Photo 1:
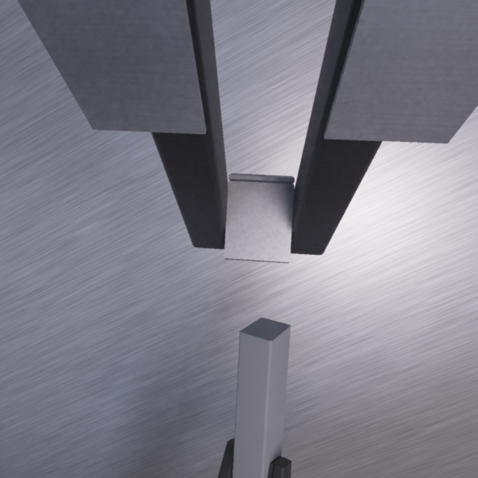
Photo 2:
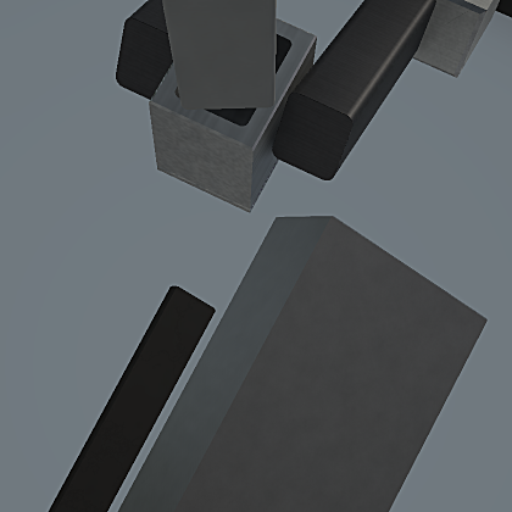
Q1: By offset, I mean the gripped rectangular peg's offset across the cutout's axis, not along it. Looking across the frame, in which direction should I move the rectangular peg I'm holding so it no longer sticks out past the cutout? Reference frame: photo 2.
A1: To the right.
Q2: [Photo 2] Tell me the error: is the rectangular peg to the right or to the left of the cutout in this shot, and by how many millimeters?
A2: To the left, 1.2 millimeters
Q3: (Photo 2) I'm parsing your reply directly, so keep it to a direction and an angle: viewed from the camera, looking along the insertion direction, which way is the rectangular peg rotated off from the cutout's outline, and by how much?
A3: counterclockwise 28°
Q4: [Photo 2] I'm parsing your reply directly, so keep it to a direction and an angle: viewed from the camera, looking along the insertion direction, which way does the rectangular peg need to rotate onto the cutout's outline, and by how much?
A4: clockwise 28°
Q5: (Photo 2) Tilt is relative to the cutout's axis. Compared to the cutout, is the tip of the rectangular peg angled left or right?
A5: Right.
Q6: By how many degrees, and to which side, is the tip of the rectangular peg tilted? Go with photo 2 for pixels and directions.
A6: 2° to the right
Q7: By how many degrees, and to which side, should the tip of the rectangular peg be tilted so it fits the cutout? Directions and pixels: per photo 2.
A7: 2° to the left
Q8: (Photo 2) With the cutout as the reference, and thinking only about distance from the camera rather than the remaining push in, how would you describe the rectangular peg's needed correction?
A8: Further from the camera
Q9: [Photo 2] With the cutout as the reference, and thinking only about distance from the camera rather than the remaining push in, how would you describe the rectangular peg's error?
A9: Closer to the camera than the target
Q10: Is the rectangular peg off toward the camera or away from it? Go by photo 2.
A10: toward
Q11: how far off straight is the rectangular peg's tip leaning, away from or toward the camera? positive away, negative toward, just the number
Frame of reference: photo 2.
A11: +5°
